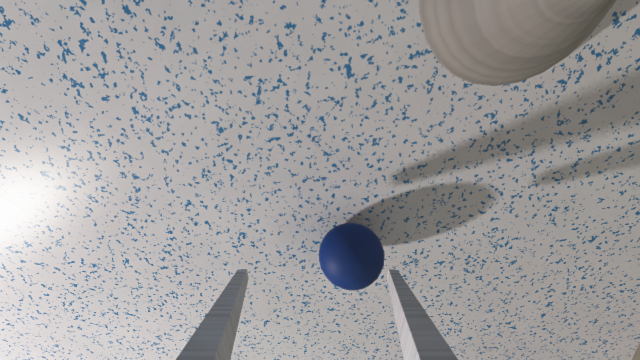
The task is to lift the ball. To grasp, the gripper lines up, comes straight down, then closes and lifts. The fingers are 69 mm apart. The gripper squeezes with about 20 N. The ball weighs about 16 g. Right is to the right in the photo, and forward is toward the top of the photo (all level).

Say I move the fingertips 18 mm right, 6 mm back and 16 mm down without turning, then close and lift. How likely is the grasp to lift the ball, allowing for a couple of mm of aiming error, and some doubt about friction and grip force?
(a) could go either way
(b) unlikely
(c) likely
a

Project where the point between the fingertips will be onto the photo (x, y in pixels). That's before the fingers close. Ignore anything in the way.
[349, 258]

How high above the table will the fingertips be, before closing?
23 mm
